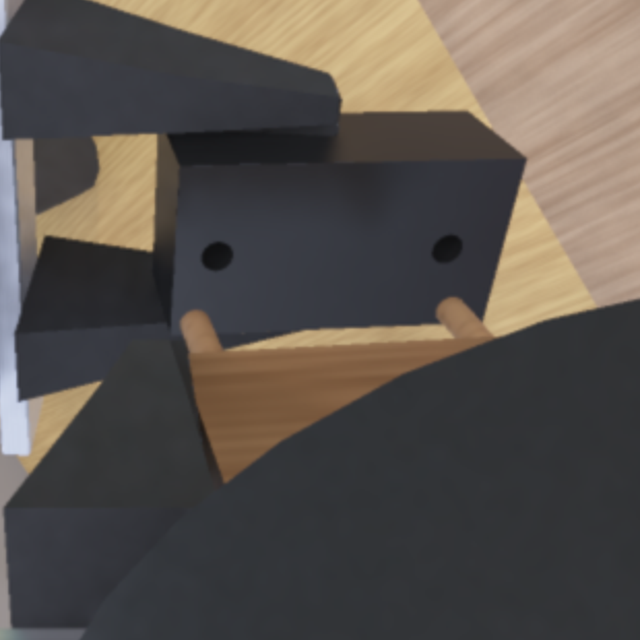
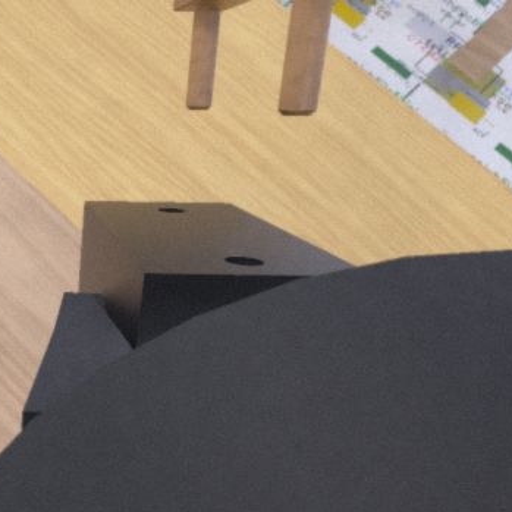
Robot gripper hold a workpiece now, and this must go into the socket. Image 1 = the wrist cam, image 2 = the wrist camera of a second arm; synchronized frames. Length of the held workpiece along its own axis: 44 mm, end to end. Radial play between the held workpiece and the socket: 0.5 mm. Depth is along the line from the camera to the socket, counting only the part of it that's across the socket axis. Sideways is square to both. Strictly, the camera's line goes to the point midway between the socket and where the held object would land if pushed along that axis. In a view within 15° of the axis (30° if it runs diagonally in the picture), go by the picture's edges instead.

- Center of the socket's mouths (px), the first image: [333, 252]
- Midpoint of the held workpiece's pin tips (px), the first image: [323, 314]
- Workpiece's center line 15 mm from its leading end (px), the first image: [357, 366]
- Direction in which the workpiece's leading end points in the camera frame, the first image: [-0.14, -0.56, 0.82]
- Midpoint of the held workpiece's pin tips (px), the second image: [238, 112]
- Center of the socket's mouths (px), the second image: [201, 231]
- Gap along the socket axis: 19.0 mm
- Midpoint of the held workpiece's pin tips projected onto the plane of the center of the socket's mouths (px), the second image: [219, 241]
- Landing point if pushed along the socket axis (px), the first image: [291, 257]
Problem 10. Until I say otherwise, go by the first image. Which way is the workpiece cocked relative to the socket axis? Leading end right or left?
Left
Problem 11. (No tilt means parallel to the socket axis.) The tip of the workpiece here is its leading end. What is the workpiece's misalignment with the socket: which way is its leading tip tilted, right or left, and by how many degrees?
Left, 2 degrees
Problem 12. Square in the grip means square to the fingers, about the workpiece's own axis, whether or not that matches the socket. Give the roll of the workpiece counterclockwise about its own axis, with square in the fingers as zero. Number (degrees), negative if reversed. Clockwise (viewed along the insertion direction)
0
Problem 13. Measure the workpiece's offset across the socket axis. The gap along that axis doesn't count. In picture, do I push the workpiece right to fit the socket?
Yes
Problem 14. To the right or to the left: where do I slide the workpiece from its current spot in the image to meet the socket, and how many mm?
To the right, 6.2 mm
